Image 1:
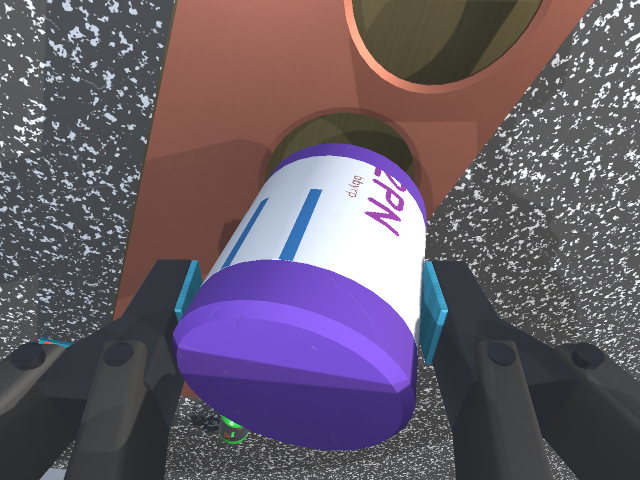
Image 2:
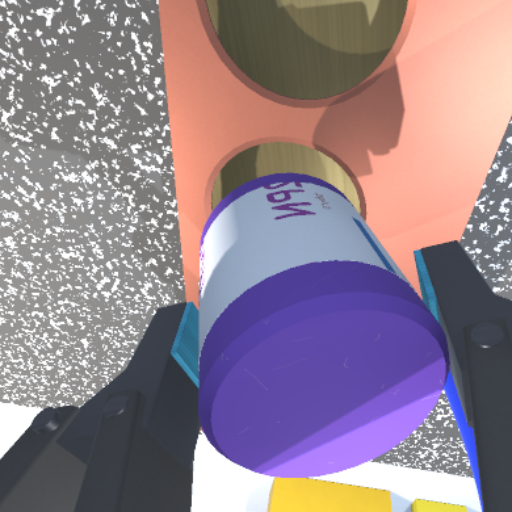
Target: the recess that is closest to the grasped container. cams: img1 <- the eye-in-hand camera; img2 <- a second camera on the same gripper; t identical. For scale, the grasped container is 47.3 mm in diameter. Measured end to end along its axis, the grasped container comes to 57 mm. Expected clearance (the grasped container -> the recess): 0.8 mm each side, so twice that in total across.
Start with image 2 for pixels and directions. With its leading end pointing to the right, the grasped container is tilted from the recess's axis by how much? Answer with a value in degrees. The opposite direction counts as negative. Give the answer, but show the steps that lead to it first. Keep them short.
Leading end at (283, 247)
50 mm back along its center line: (324, 375)
If it were straight, that would be at (252, 396)
The difference has a component of 65.2 px to the right
At about 5.07 px/mm, that's 65.2 / 5.07 = 12.9 mm
Its rear end leans asin(12.9 / 50) = 15° that way, so its leading end points to the left
Final answer: -15
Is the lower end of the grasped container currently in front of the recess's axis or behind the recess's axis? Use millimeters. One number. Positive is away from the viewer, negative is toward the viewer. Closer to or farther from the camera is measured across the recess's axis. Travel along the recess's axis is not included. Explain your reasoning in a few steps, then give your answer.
Image 2: leading end at (283, 247), recess at (285, 214)
Image 1: leading end at (342, 214), recess at (340, 186)
Let g be the gap along the axis, d the offset away from image 2's camera, and s the offset to the right in image 2
s ≈ 1.5 mm
In image 2 it looks 9.4 mm out along the axis: 0.54 g + 0.84 d - 0.01 s = 9.4
In image 1 it looks 8.2 mm out along the axis: 0.55 g - 0.63 d - 0.55 s = 8.2
Solving: g = 16.8 mm, d = 0.4 mm
Final answer: +0.4
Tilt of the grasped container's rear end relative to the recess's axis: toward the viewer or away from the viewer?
Toward
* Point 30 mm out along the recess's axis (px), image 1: (352, 247)
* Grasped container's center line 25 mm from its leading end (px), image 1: (323, 274)
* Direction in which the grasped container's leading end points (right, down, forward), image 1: [0.23, -0.63, 0.74]
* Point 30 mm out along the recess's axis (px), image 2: (271, 273)
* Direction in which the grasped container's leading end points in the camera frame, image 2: [-0.23, -0.51, 0.83]
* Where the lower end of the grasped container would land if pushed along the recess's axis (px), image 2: (289, 216)
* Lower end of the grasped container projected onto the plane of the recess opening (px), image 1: (337, 183)
